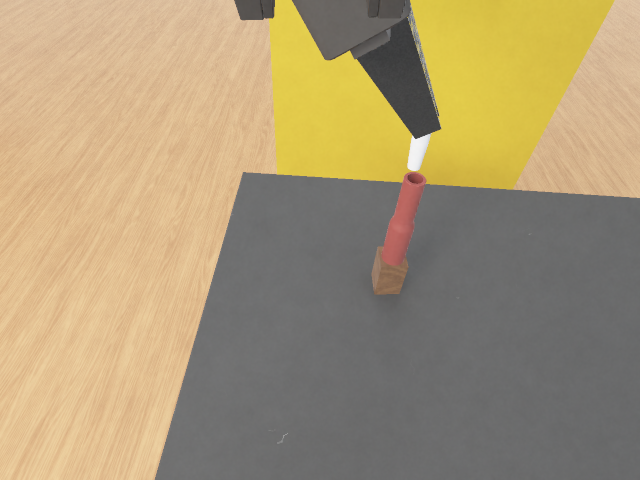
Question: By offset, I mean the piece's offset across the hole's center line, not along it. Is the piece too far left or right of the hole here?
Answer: left
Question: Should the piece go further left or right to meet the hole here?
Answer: right
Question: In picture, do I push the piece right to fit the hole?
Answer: Yes
